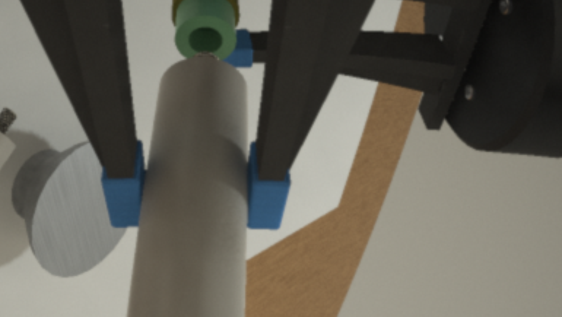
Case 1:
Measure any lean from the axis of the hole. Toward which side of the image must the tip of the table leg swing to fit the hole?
Left
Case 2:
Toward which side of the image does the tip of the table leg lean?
Right
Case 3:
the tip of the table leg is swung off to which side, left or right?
right
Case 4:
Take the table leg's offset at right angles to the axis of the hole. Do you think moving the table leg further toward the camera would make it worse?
No
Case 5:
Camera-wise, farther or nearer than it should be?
Farther
